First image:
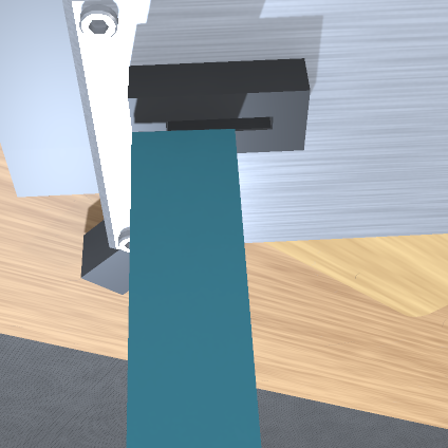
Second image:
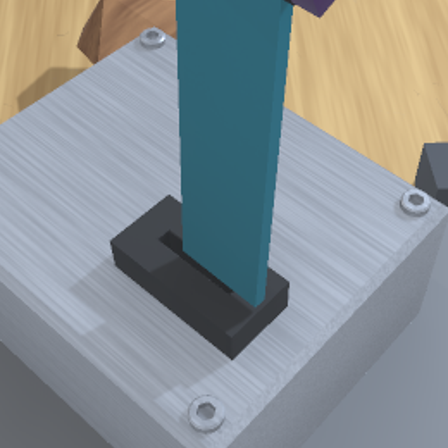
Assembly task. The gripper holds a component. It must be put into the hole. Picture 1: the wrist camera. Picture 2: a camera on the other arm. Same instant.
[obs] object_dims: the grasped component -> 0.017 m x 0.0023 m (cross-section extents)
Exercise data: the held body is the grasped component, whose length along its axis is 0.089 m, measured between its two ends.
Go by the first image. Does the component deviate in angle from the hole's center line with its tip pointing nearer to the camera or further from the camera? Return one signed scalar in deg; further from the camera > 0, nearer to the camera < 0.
-3.5

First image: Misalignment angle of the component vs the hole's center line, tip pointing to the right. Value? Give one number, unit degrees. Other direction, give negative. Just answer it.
0.1

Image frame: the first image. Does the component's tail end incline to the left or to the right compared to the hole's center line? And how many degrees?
0.1° left
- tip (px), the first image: (183,133)
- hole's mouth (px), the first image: (219,125)
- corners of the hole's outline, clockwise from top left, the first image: (166,122), (271,117), (271,128), (167,133)
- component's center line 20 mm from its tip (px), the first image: (186,236)
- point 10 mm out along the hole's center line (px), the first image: (222,171)
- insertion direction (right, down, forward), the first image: [-0.05, -0.75, 0.66]
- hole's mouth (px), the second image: (198,261)
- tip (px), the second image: (222,275)
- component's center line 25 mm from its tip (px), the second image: (226,172)
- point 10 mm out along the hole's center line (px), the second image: (195,225)
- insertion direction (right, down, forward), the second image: [-0.03, 0.63, 0.77]
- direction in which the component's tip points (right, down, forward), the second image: [-0.07, 0.67, 0.74]
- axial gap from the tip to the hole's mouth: 1.7 mm
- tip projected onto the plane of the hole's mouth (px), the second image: (223,281)
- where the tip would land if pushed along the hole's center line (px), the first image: (183,126)

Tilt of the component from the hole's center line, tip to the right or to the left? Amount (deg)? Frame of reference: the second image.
2.6° left
